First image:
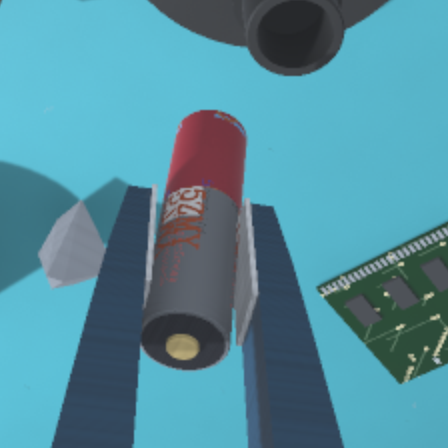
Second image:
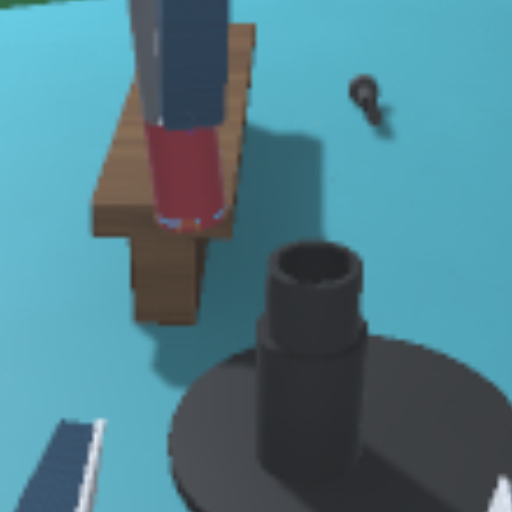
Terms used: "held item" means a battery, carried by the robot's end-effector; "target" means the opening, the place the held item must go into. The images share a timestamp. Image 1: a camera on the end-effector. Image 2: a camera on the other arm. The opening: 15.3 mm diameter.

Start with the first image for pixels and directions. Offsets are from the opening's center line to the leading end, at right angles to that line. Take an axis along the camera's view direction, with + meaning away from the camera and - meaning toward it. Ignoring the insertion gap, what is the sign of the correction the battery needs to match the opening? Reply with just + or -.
-
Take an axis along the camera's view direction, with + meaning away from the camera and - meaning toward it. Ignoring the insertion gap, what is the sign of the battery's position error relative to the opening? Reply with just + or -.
+
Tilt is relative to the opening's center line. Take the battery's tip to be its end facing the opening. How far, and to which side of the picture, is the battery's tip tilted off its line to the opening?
6° to the right
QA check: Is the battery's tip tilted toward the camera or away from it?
The tip is tilted 3° toward the camera.
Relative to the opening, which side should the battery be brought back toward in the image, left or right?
Right
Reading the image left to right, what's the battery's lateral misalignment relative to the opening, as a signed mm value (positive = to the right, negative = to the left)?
-18.9 mm
